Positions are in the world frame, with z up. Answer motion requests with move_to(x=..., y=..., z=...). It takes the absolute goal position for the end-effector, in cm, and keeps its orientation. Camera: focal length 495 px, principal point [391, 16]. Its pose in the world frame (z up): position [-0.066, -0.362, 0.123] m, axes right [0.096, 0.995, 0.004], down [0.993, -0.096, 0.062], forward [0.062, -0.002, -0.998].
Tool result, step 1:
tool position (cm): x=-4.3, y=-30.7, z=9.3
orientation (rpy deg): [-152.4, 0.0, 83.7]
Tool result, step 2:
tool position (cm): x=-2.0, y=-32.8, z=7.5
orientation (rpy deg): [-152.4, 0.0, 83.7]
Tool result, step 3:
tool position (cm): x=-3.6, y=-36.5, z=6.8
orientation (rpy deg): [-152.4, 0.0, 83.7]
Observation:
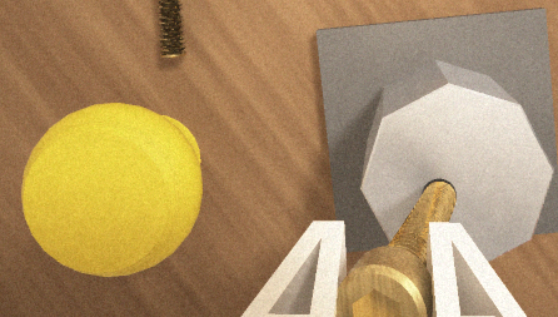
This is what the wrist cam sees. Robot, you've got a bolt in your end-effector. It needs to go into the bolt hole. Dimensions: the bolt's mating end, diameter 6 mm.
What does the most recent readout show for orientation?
[-152.4, 0.0, 83.7]
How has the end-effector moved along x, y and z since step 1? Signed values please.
x=0.7, y=-5.8, z=-2.5
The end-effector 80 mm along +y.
move_to(x=-3.6, y=-28.5, z=6.8)
